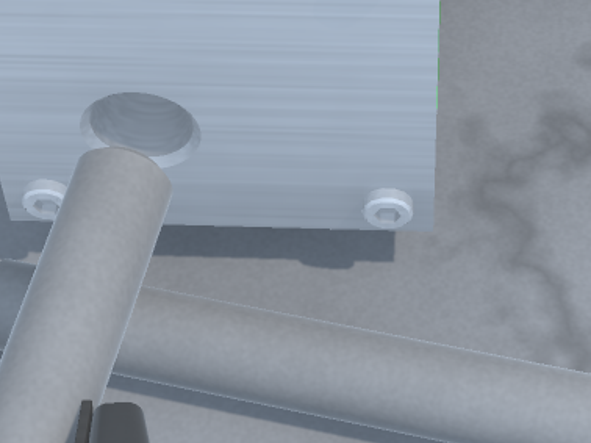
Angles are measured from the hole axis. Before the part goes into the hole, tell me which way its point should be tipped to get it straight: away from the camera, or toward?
Away

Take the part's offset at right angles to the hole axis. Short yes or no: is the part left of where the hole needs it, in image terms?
Yes

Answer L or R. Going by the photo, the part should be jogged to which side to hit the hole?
R

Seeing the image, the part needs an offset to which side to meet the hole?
The right

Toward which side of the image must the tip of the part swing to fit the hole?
Left

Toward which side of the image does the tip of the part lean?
Right

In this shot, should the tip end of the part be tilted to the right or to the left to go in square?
It should be tilted to the left.

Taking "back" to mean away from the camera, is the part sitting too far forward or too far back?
too far forward

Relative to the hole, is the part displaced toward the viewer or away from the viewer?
Toward the viewer
